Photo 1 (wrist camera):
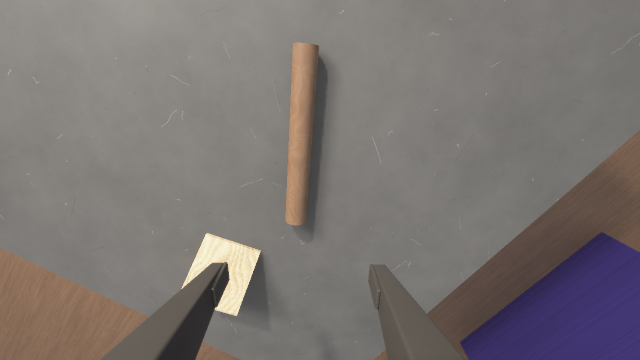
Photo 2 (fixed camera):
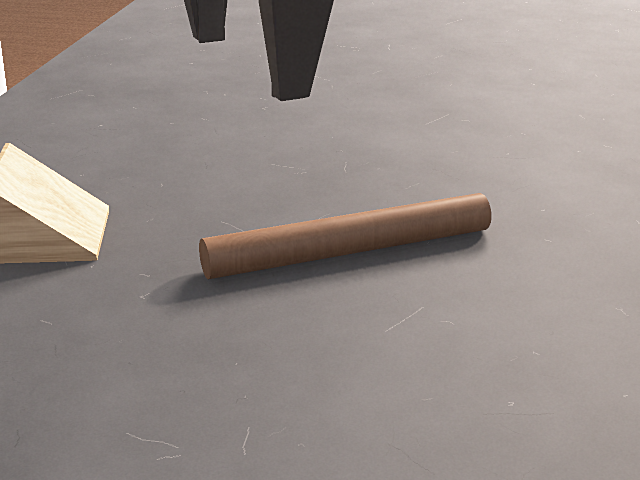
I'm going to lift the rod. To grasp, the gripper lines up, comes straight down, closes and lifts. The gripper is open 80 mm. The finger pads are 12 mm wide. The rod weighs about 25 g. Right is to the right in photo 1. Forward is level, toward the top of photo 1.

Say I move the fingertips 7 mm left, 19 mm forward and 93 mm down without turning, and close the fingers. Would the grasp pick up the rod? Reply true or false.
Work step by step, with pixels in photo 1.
Open fingertips: [252, 180] and [343, 181]
Their height above the table: 8 mm
Way in: clear.
The fingers overlap it by 11 mm from their tips.
Width at the pads: 19 mm
Once gripped, the pads press on it head-on.
Weight: about 25 g
Center of mass: [300, 142], 35 mm horizontally from the middle of where it's gripped
The pads can hold that.
Answer: true
